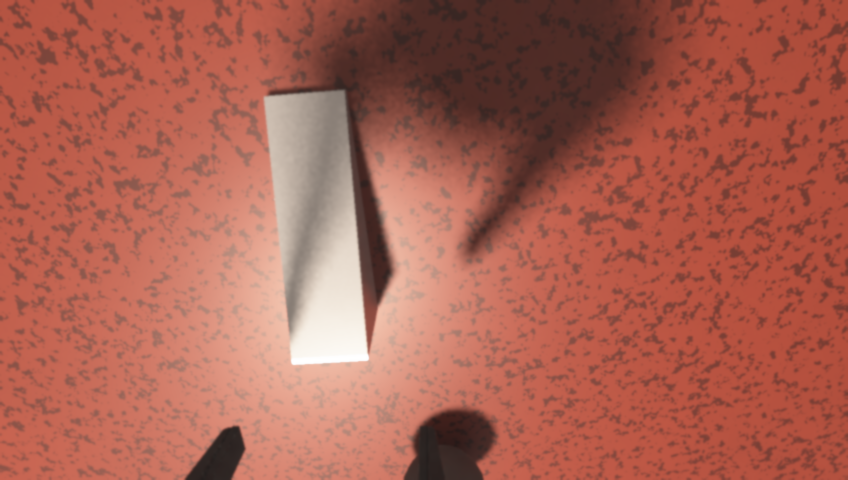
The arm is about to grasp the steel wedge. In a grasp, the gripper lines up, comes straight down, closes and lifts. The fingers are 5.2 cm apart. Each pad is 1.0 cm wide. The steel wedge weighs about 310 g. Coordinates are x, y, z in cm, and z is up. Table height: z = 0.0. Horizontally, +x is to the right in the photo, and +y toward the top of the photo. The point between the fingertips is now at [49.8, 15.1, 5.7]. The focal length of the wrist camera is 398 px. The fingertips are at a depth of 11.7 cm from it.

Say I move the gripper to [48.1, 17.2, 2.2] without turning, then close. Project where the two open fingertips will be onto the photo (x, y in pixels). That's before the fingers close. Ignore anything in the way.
[226, 311] and [373, 310]

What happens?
It's held firmly, and lifts cleanly.

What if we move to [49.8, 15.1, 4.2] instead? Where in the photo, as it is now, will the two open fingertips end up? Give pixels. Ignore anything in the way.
[262, 397] and [420, 397]

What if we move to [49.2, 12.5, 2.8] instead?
[271, 422] and [405, 422]

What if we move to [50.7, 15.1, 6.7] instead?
[260, 469] and [452, 469]

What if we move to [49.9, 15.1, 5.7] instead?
[248, 436] and [424, 436]
